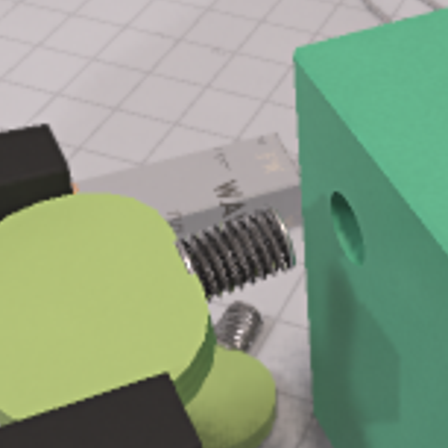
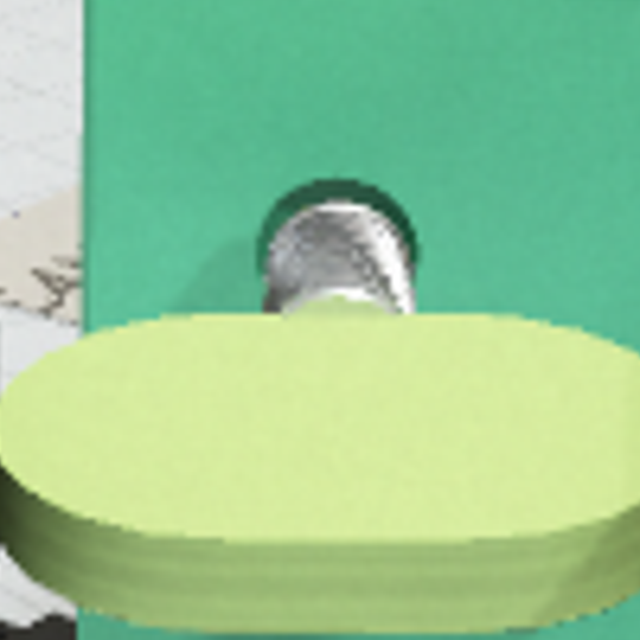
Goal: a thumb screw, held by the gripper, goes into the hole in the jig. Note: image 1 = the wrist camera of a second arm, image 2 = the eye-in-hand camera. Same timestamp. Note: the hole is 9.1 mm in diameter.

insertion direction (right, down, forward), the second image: [0.01, -0.21, 0.98]
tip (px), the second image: (338, 267)
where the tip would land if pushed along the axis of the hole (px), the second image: (336, 215)
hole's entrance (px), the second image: (336, 255)
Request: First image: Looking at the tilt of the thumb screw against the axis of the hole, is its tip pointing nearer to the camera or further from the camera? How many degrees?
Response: 2.9 degrees nearer
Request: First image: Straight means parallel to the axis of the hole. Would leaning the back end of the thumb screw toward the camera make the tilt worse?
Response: No
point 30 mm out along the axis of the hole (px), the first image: (89, 319)
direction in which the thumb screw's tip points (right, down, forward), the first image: [0.87, -0.34, 0.36]
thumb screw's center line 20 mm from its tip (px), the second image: (342, 441)
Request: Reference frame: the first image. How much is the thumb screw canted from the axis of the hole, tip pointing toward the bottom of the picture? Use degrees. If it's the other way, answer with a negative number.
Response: -2.1
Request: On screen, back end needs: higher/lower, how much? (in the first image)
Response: Higher, 2.1°
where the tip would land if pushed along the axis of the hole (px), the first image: (346, 214)
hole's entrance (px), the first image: (347, 229)
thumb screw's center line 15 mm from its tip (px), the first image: (152, 286)
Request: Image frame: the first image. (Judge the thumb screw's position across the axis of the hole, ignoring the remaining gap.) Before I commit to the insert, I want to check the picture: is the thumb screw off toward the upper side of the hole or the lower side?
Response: It's off toward the upper side in the picture.
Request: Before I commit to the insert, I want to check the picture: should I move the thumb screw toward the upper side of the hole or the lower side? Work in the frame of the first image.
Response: Move it toward the lower side in the picture.
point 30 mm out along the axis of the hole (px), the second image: (347, 480)
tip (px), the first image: (282, 236)
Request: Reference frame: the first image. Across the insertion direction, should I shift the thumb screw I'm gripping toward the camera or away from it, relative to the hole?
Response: I should shift it away from the camera.
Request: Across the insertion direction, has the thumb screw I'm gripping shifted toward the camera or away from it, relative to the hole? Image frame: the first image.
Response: It has shifted toward the camera.
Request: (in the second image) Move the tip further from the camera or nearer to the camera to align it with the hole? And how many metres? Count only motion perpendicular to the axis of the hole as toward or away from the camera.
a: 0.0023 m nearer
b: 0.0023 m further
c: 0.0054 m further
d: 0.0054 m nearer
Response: b
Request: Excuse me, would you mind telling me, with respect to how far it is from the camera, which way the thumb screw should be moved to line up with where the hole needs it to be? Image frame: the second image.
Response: Farther from the camera
